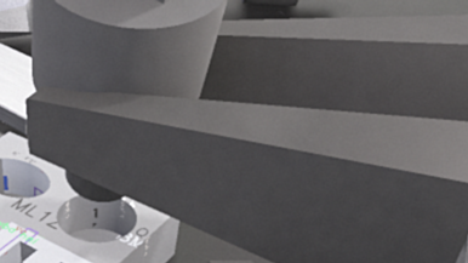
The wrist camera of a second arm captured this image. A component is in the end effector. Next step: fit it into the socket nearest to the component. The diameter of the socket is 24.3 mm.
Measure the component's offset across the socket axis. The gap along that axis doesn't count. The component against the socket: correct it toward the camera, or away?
toward the camera
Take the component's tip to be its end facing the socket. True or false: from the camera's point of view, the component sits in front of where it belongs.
False
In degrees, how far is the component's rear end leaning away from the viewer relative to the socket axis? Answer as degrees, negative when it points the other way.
-12.9
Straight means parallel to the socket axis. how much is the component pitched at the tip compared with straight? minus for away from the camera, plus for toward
-12.9°
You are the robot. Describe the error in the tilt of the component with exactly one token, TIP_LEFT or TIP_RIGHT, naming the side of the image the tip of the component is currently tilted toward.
TIP_LEFT
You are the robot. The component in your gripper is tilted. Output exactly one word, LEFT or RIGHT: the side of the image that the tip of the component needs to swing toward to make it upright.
RIGHT
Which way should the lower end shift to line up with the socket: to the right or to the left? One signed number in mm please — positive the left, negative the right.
+0.7
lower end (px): [101, 175]
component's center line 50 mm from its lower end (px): [124, 21]
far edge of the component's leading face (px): [102, 150]
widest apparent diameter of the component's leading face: 70 px
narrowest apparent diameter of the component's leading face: 52 px
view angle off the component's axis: 43.1°
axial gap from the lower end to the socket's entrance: 13.2 mm
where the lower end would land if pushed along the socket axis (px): [99, 212]
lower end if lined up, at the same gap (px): [98, 180]
